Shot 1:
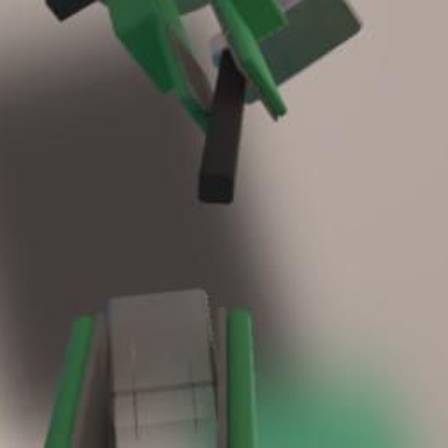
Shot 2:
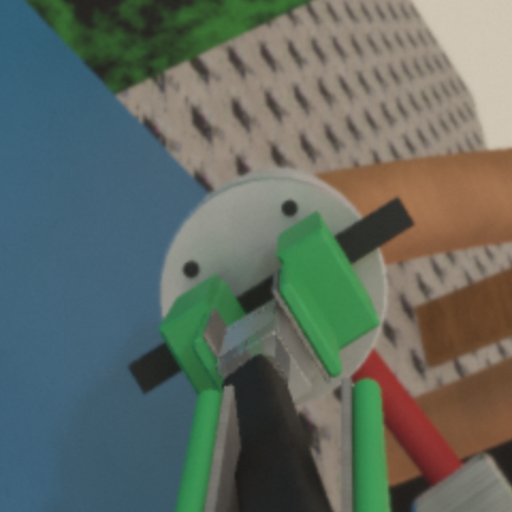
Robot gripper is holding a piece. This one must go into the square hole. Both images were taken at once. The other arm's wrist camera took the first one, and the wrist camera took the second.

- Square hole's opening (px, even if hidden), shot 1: (159, 330)
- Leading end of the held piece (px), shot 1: (215, 189)
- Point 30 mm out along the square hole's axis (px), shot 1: (150, 219)
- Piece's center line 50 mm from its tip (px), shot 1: (229, 96)
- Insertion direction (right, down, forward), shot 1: [0.12, 0.39, -0.91]
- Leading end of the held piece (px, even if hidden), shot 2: (255, 387)
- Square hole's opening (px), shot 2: (263, 379)
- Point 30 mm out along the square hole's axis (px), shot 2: (255, 439)
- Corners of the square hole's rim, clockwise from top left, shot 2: (235, 372), (270, 351), (291, 385), (257, 406)
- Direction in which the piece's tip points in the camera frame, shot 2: [-0.14, 0.06, 0.99]
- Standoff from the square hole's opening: 68 mm
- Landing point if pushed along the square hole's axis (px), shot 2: (274, 263)
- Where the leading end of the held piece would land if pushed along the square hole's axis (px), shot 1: (257, 415)
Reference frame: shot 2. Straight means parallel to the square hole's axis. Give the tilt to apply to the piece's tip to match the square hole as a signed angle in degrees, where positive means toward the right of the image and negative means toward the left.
+5°
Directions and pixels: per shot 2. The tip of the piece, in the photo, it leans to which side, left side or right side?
left
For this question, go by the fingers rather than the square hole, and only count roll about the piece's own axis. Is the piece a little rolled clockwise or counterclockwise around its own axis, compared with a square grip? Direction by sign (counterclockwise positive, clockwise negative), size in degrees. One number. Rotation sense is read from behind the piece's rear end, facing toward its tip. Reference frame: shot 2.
32
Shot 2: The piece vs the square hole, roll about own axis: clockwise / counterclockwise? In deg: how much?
Counterclockwise, 4°
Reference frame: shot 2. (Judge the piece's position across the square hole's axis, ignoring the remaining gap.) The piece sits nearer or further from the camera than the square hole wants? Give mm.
Nearer, 25 mm.
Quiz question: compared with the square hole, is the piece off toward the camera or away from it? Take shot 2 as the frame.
Toward it
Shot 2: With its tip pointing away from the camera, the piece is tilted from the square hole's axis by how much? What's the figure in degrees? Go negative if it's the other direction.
9
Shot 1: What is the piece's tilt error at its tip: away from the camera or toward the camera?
The tip is off by 4° toward the camera.
